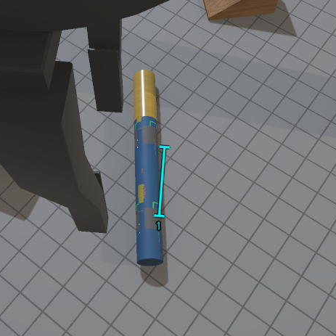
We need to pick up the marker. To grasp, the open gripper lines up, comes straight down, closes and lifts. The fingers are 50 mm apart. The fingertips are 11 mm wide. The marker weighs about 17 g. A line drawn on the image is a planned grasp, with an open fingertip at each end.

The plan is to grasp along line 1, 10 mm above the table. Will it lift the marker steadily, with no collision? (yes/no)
no
